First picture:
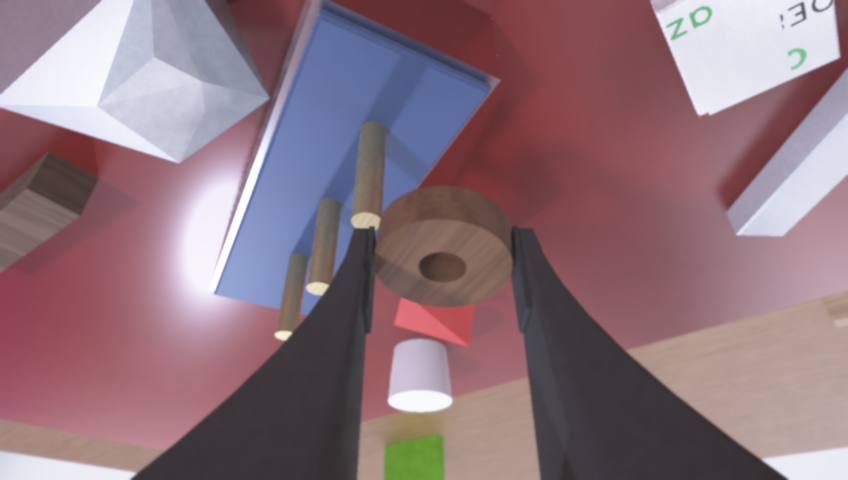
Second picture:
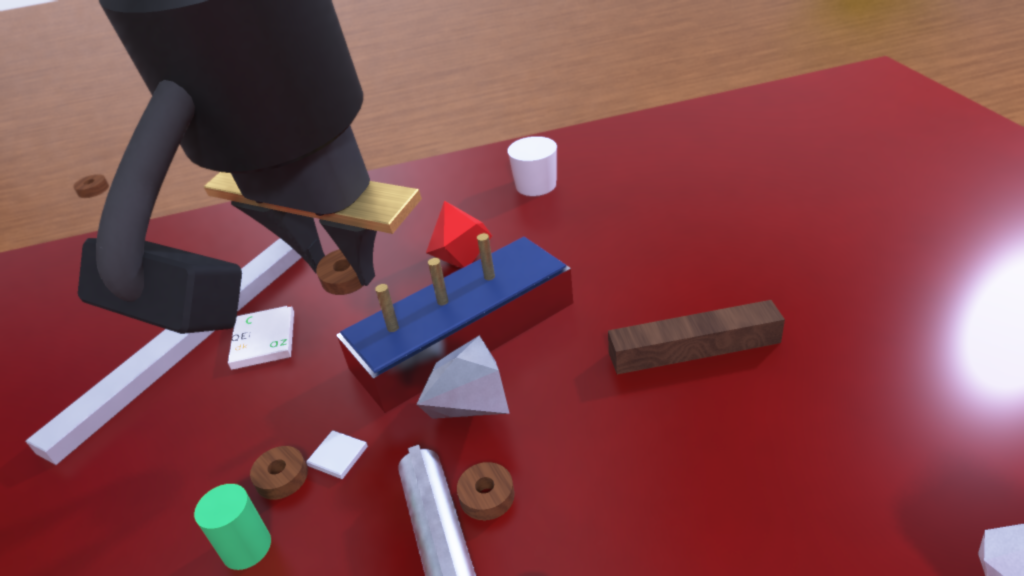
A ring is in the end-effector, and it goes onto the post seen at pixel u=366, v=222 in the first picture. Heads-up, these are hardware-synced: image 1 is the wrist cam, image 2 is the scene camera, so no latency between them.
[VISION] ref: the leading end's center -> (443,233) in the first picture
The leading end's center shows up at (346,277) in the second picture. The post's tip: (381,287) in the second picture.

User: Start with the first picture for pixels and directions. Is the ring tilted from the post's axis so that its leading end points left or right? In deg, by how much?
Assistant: 4 degrees right

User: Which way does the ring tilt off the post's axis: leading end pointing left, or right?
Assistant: right

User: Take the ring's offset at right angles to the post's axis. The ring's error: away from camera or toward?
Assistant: Toward the camera.

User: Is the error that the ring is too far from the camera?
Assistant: No

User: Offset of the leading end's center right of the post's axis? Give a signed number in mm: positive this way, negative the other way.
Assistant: 15.2

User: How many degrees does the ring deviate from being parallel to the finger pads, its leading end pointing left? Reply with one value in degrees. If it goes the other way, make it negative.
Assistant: -4

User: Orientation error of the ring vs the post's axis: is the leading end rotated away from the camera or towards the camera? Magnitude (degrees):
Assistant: 6 degrees away
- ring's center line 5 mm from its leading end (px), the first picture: (443,253)
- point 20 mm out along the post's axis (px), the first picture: (359,309)
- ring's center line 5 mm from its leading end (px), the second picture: (343,270)
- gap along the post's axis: 7.1 mm
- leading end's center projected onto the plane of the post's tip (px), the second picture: (349,288)
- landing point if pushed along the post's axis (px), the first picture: (442,204)
